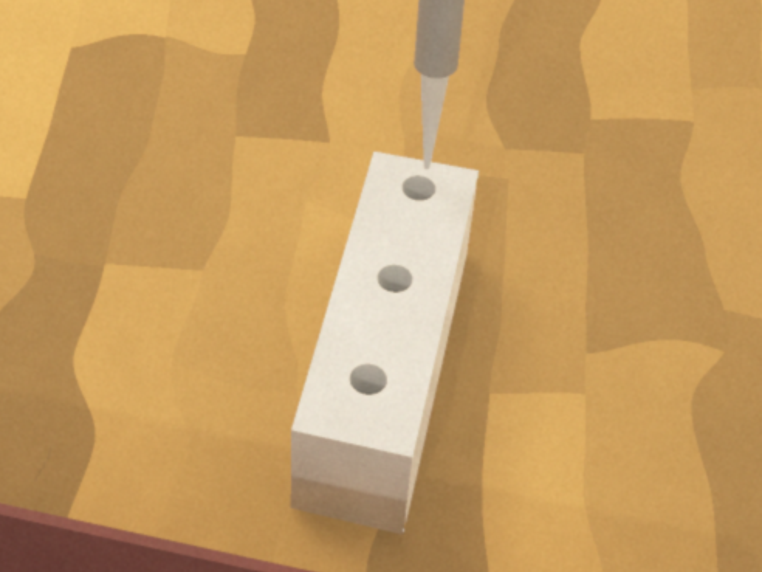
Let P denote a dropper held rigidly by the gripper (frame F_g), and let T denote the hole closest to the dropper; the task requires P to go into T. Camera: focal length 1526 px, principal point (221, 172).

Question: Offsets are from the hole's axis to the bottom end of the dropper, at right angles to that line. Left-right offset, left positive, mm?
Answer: -2 mm
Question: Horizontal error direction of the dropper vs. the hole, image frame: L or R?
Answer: R
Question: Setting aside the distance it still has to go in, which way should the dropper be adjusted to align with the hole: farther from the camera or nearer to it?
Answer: Nearer
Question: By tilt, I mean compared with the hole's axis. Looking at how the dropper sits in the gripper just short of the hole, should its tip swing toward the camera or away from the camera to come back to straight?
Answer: Its tip should swing 5° away from the camera.
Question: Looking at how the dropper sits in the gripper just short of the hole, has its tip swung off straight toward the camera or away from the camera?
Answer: Its tip has swung 5° toward the camera.
